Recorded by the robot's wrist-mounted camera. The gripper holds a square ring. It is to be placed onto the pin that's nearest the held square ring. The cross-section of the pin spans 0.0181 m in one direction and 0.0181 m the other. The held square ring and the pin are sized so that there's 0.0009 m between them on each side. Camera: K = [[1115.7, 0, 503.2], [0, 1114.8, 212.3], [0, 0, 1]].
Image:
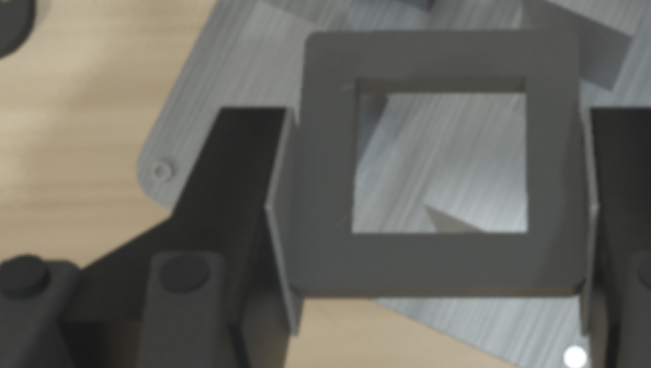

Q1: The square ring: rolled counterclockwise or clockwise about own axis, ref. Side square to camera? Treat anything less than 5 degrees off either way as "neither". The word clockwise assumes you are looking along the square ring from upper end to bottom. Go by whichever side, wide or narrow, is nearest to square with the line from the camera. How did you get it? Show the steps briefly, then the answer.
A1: Across its bottom, its midline runs from x=302, y=168 to x=580, y=166
Square to the camera, that would run from x=302, y=189 to x=577, y=145
So it's rolled about 10° clockwise
Final answer: clockwise
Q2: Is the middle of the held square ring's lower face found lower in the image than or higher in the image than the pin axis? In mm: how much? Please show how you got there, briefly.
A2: Bottom at x=440, y=167, pin at x=504, y=172
Gap along the axis ≈ 33.9 mm
Pushed straight on, it lands at x=454, y=210
Its miss has a component of 38.3 px down in the image
Scale that way ≈ 6.71 px/mm
Offset = 38.3 / 6.71 = 5.7 mm
Final answer: lower, 5.7 mm
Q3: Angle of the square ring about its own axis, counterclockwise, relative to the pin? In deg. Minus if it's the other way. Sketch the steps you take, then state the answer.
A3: Across its bottom, its midline runs from x=302, y=168 to x=580, y=166
Matched to the pin, that would run from x=318, y=118 to x=569, y=219
So it's rolled about 24° counterclockwise
Final answer: 24
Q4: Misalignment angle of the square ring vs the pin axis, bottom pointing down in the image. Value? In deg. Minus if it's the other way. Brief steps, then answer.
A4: Bottom at x=440, y=167
10 mm back along its center line: x=434, y=127
If it were straight, that would be at x=435, y=150
The difference has a component of 23.7 px up in the image
At about 9.07 px/mm, that's 23.7 / 9.07 = 2.6 mm
Its upper end leans asin(2.6 / 10) = 15° that way, so its bottom points down in the image
Final answer: 15
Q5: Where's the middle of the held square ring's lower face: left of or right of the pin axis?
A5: left
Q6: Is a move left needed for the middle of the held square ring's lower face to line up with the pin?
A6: no
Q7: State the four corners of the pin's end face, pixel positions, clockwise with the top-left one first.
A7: x=473, y=93, x=585, y=142, x=535, y=253, x=422, y=203
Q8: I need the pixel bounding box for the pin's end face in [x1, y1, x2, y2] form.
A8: [422, 93, 585, 253]
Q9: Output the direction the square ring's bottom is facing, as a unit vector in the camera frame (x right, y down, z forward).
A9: [0.02, 0.40, 0.92]
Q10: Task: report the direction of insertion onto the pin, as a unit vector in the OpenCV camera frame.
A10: [0.00, 0.15, 0.99]
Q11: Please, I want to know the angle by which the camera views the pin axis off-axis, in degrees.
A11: 10 degrees
